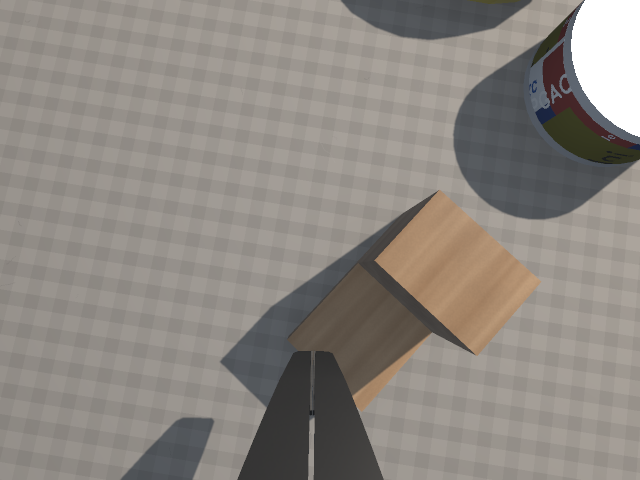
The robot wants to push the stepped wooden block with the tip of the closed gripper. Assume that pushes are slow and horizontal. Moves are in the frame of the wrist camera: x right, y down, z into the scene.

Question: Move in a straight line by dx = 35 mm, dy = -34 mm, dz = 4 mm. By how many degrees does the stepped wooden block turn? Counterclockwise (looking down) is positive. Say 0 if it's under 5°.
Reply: -13

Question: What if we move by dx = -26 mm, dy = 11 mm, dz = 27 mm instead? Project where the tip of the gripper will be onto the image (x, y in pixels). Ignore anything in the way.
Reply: (257, 357)
